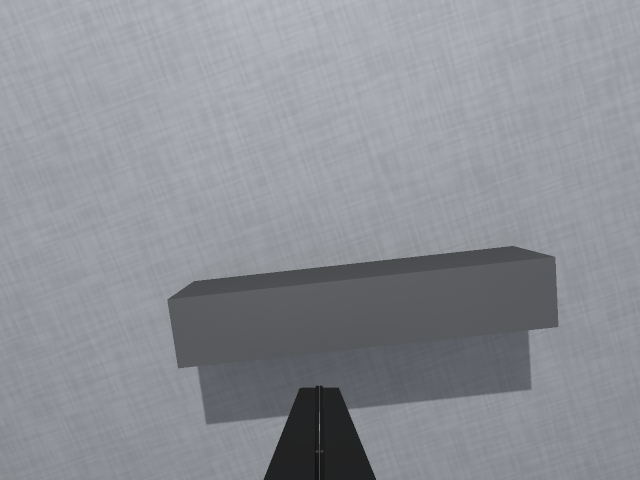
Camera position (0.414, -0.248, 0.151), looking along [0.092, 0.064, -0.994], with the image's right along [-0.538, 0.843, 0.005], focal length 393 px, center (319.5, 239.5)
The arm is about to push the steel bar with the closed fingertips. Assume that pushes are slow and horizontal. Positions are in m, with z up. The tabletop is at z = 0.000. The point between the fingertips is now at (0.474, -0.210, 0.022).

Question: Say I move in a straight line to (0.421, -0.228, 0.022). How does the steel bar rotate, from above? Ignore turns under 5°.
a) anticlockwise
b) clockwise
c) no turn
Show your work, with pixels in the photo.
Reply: The push goes from (319, 402) to (357, 246).
In the photo, it goes mostly up.
The center of mass is at (359, 302). Projected to the push's height, it's at (362, 308).
The push's line passes left of the center of mass.
Pushing up, left of the center of mass, turns it clockwise.
Answer: b

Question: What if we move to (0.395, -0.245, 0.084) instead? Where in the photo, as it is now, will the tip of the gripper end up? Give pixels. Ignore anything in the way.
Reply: (400, 109)
